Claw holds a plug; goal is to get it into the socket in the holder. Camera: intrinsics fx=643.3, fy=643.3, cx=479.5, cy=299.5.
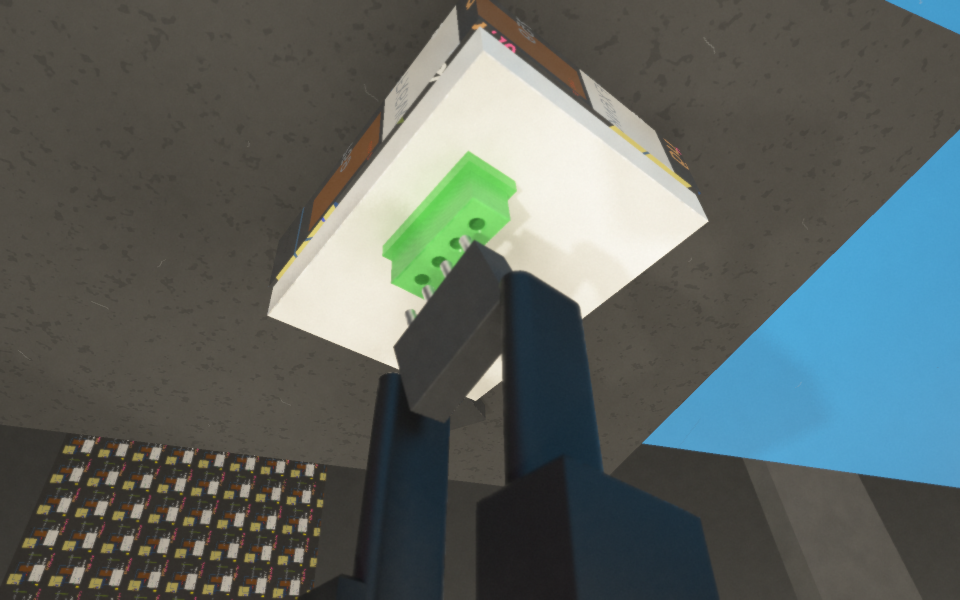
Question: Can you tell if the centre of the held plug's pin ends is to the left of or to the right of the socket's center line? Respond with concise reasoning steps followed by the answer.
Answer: Leading end at [437, 278], socket at [448, 254]
Gap along the axis ≈ 10.8 mm
Pushed straight in, it lands at [436, 249]
Its miss has a component of 11.9 px to the left
Scale that way ≈ 3.83 px/mm
Offset = 11.9 / 3.83 = 3.1 mm
Answer: Left
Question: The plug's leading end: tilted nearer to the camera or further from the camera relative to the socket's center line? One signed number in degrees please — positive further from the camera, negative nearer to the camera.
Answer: 13
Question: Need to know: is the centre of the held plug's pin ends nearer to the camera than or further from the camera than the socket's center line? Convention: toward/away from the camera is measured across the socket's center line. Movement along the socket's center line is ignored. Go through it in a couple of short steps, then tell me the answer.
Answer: Leading end at [437, 278], socket at [448, 254]
Gap along the axis ≈ 10.8 mm
Pushed straight in, it lands at [436, 249]
Its miss has a component of 5.4 px nearer to the camera
Scale that way ≈ 2.85 px/mm
Offset = 5.4 / 2.85 = 1.9 mm
Answer: Nearer
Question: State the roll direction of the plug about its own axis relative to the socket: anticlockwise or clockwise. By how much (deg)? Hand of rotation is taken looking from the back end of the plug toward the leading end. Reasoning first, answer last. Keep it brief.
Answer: Across its leading end, its midline runs from [407, 318] to [468, 236]
Matched to the socket, that would run from [407, 318] to [467, 235]
So it's rolled about 1° clockwise
Answer: Clockwise, 1°
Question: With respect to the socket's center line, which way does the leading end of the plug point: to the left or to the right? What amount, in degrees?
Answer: Left, 12°
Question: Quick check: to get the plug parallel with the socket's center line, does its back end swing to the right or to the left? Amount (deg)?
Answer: Left, 12°
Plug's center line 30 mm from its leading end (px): [467, 350]
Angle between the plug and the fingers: 21°
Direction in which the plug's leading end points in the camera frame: [-0.27, -0.53, 0.80]
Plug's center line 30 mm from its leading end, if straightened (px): [439, 375]
